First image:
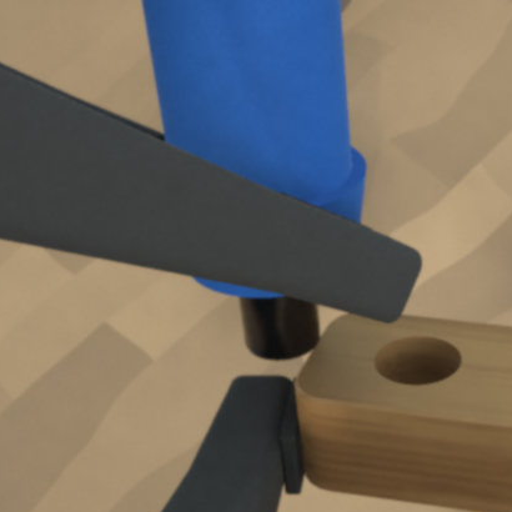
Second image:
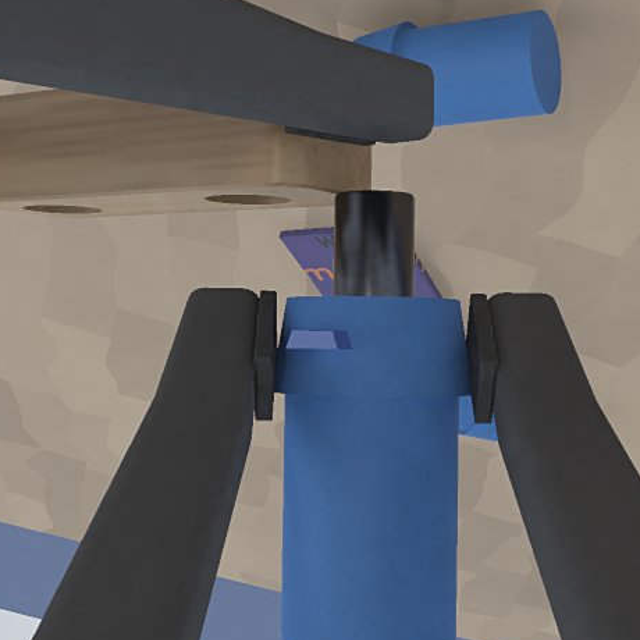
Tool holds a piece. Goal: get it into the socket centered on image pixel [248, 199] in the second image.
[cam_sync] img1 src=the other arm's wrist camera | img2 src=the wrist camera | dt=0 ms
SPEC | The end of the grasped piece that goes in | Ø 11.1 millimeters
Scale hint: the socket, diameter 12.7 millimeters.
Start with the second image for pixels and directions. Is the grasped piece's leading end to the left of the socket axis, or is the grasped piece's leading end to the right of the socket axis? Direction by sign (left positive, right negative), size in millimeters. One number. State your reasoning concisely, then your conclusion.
Tip at (374, 194), socket at (248, 199)
Gap along the axis ≈ 0.1 mm
Pushed straight in, it lands at (374, 193)
Its miss has a component of 126.6 px right
Scale that way ≈ 7.07 px/mm
Offset = 126.6 / 7.07 = 17.9 mm
Answer: -17.9
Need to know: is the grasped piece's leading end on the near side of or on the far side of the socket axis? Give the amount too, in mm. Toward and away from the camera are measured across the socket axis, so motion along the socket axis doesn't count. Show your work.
The second image: tip at (374, 194), socket at (248, 199)
The first image: tip at (283, 340), socket at (417, 359)
Let g be the gap along the axis, d the offset away from the second image's camera, and s the offset to the right in the second image
s ≈ 17.9 mm
In the second image it looks -1.1 mm out along the axis: 0.99 g + 0.11 d - 0.01 s = -1.1
In the first image it looks -19.8 mm across the axis (right is positive): 0.75 d - 0.67 s = -19.8
Solving: g = 0.2 mm, d = -10.4 mm
Answer: 10.4 mm to the near side
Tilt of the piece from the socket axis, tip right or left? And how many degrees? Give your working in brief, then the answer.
Tip at (374, 194)
50 mm back along its center line: (369, 559)
If it were straight, that would be at (369, 559)
The difference has a component of 0.0 px left
At about 7.32 px/mm, that's 0.0 / 7.32 = 0.0 mm
Its tail end leans asin(0.0 / 50) = 0° that way
Answer: 0 degrees
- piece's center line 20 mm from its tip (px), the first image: (268, 219)
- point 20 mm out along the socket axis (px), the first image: (413, 236)
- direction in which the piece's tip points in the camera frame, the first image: [0.00, 0.83, 0.56]
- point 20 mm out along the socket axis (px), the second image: (245, 337)
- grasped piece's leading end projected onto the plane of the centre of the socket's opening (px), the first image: (283, 341)
